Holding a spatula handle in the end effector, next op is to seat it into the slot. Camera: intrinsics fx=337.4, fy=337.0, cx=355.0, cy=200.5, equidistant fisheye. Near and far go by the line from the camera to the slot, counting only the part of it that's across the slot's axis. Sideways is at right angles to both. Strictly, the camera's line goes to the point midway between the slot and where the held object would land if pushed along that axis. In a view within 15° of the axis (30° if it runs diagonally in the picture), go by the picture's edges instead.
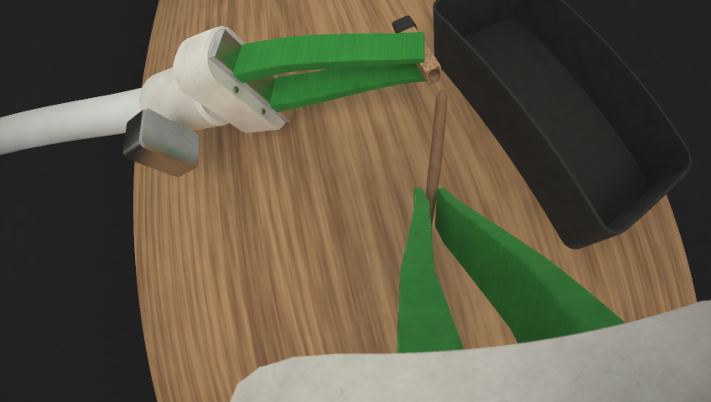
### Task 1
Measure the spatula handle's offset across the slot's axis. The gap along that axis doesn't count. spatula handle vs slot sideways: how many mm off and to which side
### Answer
1.2 mm, left
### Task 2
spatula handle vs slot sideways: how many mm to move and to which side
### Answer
1.2 mm, right
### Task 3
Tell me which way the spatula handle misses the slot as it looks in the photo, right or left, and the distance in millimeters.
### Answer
Left, 1.2 millimeters
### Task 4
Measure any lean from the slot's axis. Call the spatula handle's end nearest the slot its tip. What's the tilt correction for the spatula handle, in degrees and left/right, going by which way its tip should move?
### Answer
30° left
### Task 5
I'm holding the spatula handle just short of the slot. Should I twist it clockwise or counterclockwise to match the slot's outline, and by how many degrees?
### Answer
Counterclockwise, 17 degrees.
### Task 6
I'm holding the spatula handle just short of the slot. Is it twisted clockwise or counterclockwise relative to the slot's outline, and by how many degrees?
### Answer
Clockwise, 17 degrees.
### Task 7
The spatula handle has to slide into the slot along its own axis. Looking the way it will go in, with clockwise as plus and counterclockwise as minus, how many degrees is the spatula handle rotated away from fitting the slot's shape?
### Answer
+17°
